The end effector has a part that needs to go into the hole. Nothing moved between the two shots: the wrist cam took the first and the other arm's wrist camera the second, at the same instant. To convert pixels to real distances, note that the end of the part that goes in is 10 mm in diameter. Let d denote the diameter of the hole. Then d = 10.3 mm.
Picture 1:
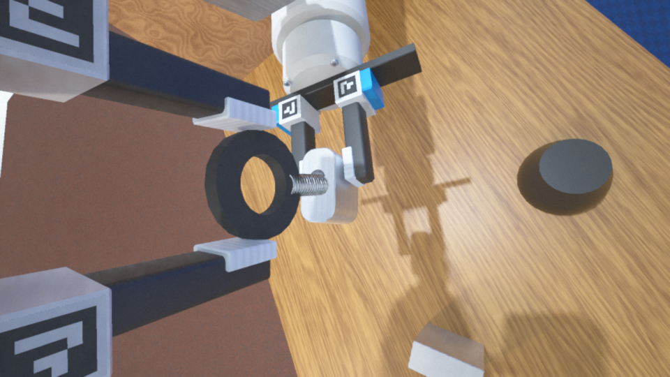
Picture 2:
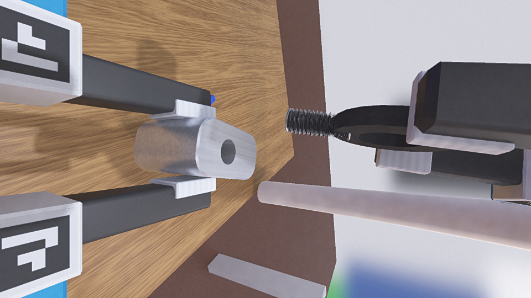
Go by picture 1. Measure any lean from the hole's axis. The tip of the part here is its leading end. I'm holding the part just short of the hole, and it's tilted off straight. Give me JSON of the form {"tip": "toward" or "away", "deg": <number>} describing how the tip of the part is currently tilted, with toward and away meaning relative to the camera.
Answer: {"tip": "toward", "deg": 3}

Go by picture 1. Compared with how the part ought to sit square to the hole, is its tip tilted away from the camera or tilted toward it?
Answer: Toward it

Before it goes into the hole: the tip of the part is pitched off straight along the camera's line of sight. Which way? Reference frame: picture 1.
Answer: Toward the lens

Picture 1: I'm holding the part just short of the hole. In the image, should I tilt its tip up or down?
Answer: Down

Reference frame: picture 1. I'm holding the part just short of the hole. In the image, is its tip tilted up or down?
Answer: Up

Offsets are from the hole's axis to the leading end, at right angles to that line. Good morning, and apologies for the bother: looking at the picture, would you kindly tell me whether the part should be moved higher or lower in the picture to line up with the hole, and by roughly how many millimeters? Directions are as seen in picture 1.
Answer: Higher, by 3 mm

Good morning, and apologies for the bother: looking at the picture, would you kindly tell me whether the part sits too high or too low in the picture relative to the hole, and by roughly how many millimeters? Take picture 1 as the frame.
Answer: Too low, by 3 mm

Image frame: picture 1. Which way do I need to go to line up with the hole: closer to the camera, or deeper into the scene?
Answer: Deeper into the scene.

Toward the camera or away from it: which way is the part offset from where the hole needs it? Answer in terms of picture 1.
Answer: Toward
